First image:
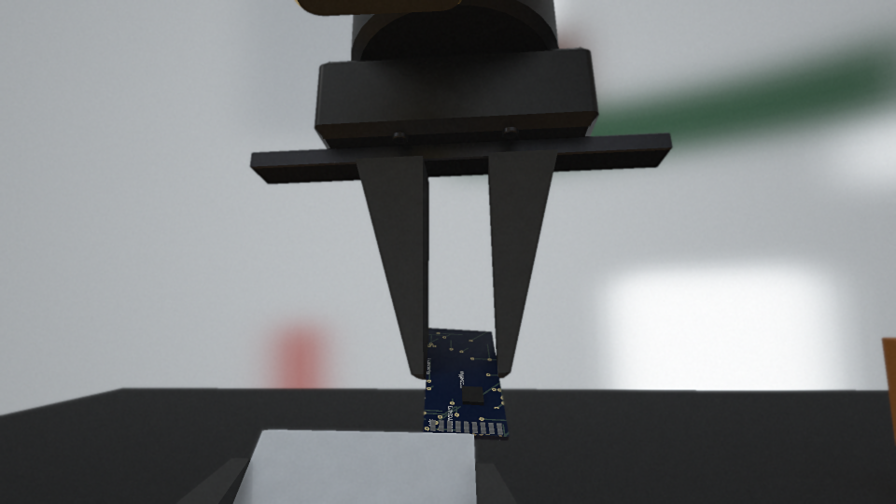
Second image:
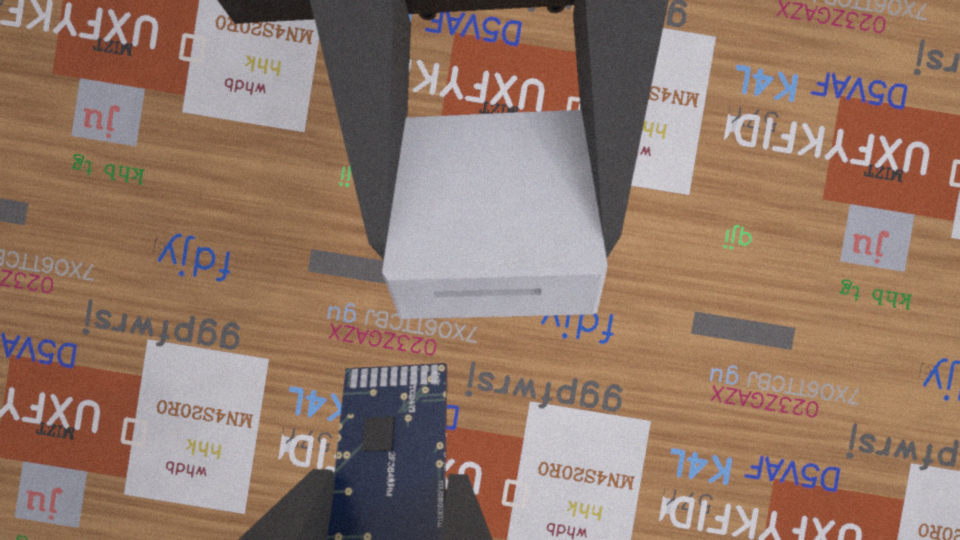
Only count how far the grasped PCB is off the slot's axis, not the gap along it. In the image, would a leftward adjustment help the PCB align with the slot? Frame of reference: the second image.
No
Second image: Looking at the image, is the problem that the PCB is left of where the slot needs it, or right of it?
It's left of it.
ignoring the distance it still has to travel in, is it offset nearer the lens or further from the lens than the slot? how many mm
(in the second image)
further from the lens, 12.4 mm
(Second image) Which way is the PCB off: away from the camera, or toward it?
away
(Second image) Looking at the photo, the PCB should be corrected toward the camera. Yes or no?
Yes
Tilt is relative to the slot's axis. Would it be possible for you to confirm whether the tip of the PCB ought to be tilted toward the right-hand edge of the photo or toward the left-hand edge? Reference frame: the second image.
It ought to be tilted toward the right-hand edge.
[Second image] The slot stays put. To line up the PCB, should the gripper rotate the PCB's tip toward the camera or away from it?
Rotate the tip 9° away from the camera.
